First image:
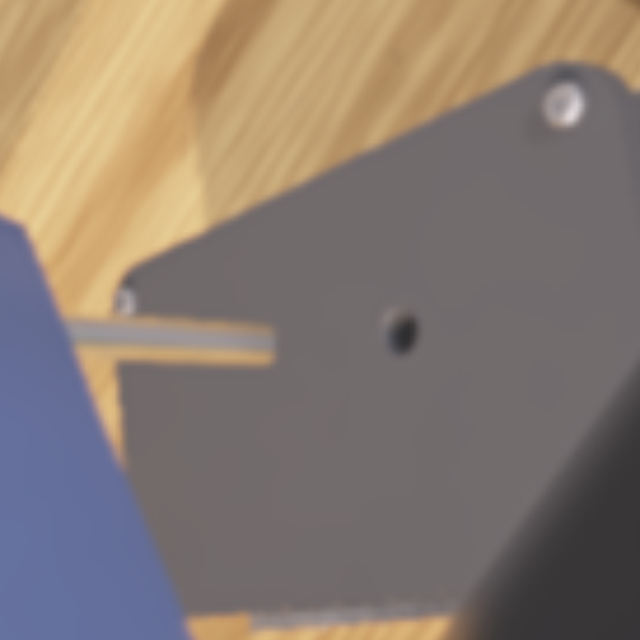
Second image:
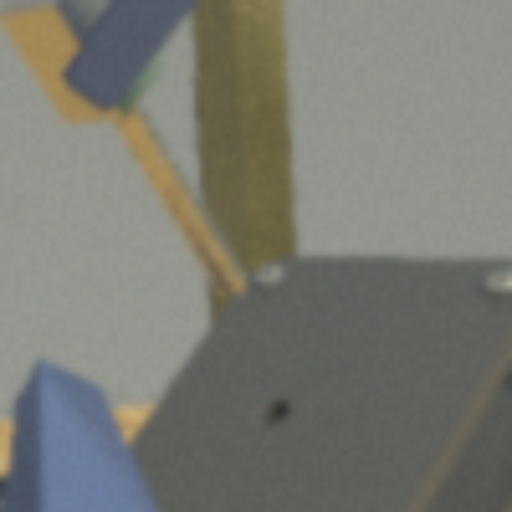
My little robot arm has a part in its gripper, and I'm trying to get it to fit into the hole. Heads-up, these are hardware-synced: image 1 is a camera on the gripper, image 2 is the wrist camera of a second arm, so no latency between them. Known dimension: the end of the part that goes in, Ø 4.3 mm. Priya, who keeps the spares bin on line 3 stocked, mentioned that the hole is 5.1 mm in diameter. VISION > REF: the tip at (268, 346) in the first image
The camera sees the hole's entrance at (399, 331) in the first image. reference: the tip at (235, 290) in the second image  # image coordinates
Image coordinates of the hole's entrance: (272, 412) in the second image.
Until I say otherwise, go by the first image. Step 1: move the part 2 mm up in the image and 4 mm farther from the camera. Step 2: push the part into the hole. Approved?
Yes. It's already straight, so go ahead.

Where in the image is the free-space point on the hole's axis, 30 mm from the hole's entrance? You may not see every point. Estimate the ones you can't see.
(190, 319)

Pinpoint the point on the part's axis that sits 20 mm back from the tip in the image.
(109, 337)

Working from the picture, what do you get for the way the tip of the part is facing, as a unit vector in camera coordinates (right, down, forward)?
[0.89, 0.06, 0.46]

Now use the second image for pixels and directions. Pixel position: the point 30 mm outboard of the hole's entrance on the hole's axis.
(181, 264)

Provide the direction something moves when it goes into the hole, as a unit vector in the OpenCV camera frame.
[0.50, 0.65, 0.58]

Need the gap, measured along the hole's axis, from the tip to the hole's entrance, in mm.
22 mm

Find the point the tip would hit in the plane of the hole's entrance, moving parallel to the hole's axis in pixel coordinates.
(299, 399)

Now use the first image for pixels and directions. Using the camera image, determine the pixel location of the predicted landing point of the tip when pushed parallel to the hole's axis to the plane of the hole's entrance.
(422, 353)
